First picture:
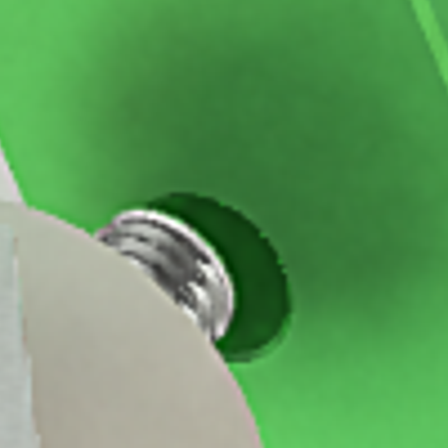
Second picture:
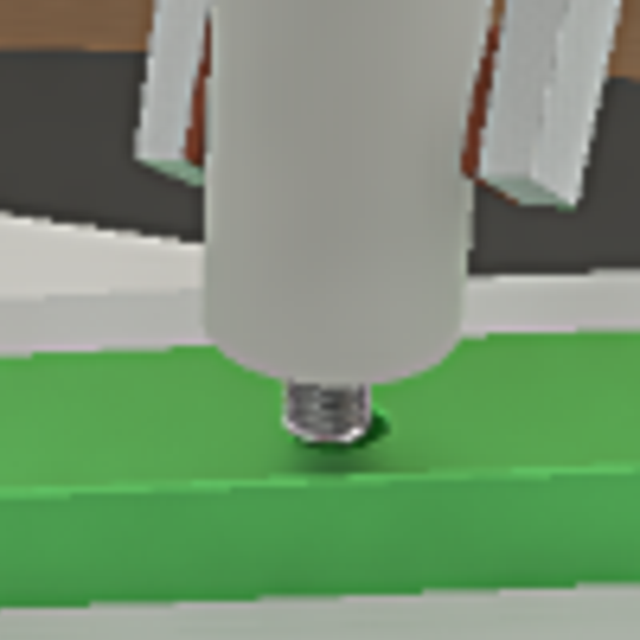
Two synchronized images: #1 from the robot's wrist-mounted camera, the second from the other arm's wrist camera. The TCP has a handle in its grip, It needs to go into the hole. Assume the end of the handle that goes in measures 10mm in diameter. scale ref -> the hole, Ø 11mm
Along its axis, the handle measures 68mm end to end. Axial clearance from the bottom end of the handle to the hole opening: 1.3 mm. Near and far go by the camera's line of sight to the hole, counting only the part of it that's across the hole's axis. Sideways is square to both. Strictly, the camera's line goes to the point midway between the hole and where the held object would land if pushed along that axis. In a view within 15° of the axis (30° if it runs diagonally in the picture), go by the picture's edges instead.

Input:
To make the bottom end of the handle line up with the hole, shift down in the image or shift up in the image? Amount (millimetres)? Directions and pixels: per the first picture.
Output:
down, 2 mm

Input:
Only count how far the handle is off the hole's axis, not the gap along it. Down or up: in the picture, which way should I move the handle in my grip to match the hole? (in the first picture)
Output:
down

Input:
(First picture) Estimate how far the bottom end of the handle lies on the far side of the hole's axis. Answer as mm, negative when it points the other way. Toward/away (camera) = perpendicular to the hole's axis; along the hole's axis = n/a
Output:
1

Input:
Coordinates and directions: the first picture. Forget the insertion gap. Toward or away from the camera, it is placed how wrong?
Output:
Too far away from the camera

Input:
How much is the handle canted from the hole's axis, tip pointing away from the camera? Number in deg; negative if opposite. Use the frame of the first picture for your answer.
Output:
-6.5

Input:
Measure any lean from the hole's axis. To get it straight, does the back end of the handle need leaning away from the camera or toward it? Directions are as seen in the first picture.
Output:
Toward the camera

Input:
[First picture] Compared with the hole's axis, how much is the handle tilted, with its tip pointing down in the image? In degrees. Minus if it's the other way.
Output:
-3.8

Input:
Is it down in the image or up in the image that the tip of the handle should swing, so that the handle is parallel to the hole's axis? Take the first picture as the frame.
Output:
down
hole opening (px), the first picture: (208, 278)
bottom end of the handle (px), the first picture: (169, 271)
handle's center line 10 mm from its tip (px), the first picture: (86, 365)
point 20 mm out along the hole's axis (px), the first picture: (40, 441)
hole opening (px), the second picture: (339, 425)
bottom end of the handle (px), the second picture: (326, 421)
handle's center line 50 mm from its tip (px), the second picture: (351, 11)
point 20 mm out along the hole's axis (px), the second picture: (329, 265)
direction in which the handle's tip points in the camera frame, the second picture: [-0.14, 0.82, 0.55]
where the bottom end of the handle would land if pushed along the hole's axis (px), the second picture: (326, 432)
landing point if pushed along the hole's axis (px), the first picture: (180, 261)

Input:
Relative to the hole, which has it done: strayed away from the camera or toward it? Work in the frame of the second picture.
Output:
toward

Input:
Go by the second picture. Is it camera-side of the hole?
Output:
Yes.

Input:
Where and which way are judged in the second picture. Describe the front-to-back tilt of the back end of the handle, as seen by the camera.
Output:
Leaning toward the camera

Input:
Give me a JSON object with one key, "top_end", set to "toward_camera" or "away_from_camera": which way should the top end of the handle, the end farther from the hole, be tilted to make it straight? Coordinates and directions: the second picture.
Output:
{"top_end": "away_from_camera"}
